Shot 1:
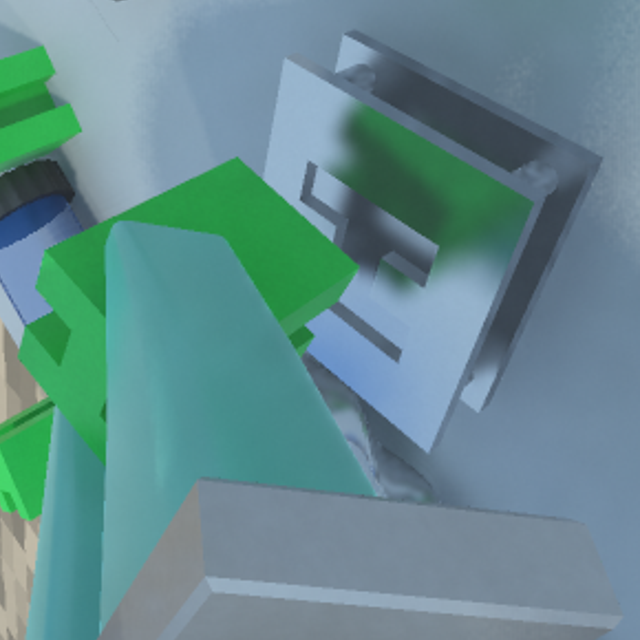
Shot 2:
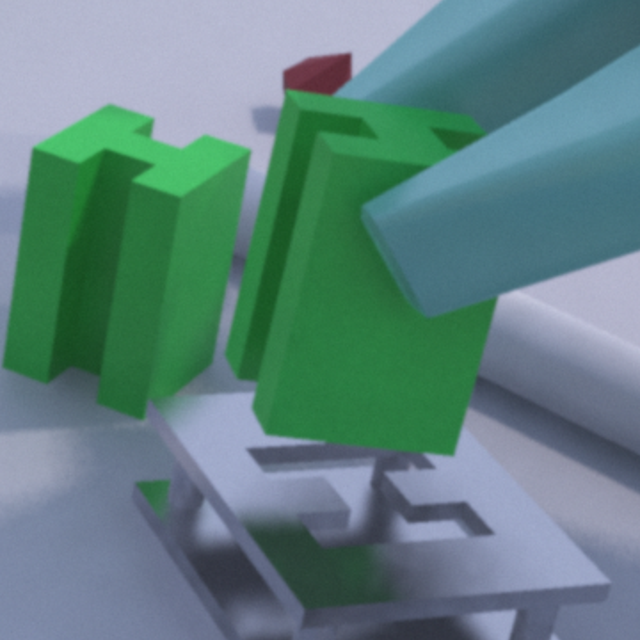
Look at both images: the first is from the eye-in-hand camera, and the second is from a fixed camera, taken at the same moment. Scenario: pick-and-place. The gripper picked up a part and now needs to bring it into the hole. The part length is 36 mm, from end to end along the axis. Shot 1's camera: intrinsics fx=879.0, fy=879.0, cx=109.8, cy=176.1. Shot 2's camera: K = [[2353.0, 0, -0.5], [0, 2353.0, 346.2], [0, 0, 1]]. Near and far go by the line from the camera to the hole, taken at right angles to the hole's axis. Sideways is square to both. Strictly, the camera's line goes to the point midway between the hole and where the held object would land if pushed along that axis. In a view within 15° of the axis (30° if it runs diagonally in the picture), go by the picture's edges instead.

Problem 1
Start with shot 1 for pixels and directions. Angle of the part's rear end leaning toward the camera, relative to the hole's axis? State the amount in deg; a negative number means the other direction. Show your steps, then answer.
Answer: Leading end at (267, 262)
30 mm back along its center line: (122, 351)
If it were straight, that would be at (110, 349)
The difference has a component of 8.9 px toward the camera
At about 3.15 px/mm, that's 8.9 / 3.15 = 2.8 mm
Its rear end leans asin(2.8 / 30) = 5° that way, so its leading end points away from the camera
So: +5
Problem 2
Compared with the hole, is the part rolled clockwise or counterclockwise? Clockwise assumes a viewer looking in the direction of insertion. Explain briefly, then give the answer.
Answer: Across its leading end, its midline runs from (213, 211) to (326, 318)
Matched to the hole, that would run from (209, 222) to (331, 307)
So it's rolled about 12° clockwise
So: clockwise
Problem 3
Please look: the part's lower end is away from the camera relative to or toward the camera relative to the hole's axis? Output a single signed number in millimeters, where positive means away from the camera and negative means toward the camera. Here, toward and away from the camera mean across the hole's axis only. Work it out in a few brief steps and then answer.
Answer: Shot 1: leading end at (267, 262), hole at (352, 261)
Shot 2: leading end at (335, 404), hole at (368, 490)
Let g be the gap along the axis, d the offset away from shot 1's camera, and s the offset downward in shot 1
s ≈ -6.3 mm
In shot 1 it looks 10.9 mm out along the axis: 0.76 g + 0.65 d + 0.02 s = 10.9
In shot 2 it looks 9.8 mm out along the axis: 0.87 g - 0.49 d = 9.8
Solving: g = 12.6 mm, d = 2.3 mm
So: +2.3
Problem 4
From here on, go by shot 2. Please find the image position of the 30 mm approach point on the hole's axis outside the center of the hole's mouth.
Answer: (414, 283)
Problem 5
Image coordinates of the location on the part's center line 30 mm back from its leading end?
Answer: (392, 182)
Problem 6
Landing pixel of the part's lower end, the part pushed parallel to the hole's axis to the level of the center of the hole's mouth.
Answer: (317, 488)
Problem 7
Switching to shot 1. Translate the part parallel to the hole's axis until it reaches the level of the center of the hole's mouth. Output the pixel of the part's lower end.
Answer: (322, 232)
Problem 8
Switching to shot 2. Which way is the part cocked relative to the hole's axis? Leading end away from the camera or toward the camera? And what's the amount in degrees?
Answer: toward, 5 degrees
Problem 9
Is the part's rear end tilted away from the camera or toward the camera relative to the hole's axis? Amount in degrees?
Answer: away, 5 degrees
